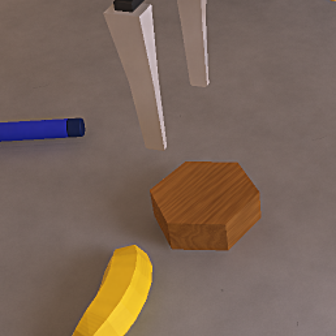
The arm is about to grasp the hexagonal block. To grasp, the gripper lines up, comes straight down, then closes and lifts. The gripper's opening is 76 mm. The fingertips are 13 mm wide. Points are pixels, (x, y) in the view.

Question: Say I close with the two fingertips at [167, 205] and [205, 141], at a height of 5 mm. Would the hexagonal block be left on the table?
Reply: Yes
